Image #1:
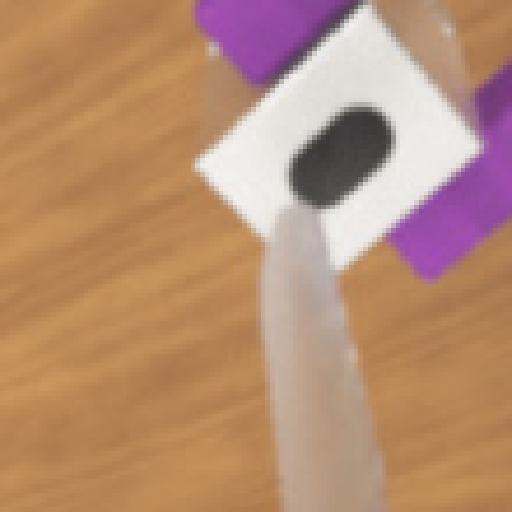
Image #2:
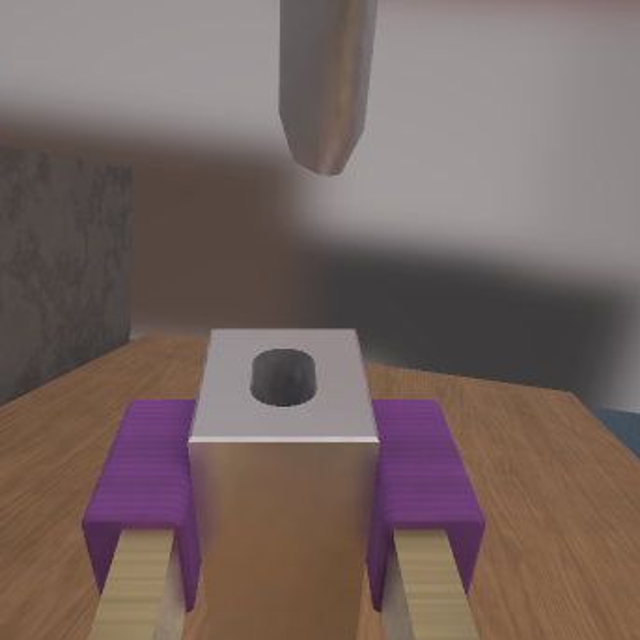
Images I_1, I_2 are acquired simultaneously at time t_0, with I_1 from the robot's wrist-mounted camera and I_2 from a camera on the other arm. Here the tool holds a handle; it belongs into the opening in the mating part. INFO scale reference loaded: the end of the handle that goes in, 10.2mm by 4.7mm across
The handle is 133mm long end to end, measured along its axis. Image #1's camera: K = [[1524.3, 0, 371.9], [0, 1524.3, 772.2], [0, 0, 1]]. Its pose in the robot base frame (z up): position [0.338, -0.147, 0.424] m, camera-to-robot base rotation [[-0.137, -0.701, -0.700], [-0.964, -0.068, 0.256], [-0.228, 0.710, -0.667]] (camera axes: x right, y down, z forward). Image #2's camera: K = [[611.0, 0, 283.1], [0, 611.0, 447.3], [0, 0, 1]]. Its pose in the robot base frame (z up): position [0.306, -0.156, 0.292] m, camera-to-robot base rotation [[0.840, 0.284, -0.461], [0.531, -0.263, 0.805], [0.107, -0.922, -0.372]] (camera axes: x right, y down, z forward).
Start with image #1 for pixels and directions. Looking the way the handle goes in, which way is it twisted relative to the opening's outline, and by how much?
Counterclockwise, 33.4°
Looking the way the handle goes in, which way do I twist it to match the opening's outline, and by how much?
Clockwise, 33.4°
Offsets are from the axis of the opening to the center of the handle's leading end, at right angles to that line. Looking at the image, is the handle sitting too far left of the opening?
Yes
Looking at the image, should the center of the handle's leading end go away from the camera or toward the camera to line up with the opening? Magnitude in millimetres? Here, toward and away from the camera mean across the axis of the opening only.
0 mm
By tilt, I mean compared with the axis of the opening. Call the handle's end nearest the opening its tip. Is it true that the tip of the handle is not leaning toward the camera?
Yes
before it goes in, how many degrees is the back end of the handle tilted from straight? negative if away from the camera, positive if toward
+5.1°
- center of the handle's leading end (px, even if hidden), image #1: (288, 244)
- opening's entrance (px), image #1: (340, 158)
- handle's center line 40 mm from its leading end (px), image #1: (319, 418)
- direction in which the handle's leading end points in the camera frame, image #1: [-0.10, -0.59, 0.80]
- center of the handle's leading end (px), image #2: (317, 165)
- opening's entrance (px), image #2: (283, 375)
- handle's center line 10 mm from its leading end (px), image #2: (324, 43)
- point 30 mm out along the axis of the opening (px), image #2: (283, 57)
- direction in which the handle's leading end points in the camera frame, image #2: [-0.03, 0.73, 0.68]
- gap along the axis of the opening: 21 mm
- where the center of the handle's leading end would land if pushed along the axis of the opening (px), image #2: (311, 356)
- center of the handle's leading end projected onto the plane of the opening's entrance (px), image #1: (288, 163)
